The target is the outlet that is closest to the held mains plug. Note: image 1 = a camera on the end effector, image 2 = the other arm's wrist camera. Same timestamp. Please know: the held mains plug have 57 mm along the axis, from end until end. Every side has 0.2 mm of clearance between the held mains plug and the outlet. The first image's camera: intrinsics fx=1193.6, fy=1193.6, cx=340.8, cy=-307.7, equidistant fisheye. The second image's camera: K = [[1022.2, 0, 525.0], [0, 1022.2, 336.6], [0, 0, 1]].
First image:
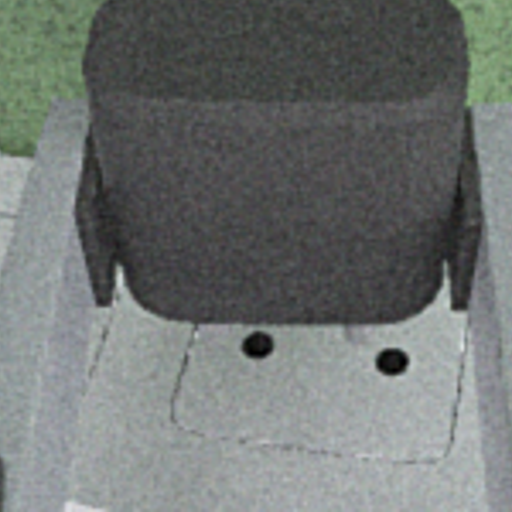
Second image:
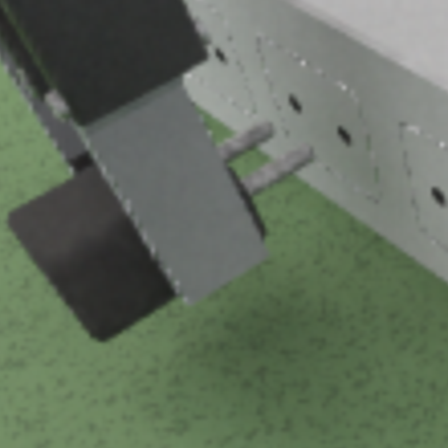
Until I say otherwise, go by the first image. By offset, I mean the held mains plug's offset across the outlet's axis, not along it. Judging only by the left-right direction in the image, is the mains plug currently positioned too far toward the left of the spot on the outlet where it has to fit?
Yes
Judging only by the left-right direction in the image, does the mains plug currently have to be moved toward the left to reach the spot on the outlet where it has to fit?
No
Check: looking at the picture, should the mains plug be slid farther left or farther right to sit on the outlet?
Farther right
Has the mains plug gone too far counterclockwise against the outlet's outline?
Yes
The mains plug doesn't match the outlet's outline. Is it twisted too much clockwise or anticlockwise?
anticlockwise
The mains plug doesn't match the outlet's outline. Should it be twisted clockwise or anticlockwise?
clockwise
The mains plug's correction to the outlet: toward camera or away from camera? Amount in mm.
Away from camera, 1.0 mm.
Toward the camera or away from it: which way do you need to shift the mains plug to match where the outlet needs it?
Away
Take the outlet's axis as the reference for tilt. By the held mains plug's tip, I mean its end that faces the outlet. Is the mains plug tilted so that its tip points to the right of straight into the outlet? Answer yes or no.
no
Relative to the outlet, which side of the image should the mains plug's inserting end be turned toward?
Right
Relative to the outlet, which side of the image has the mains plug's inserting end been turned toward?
Left
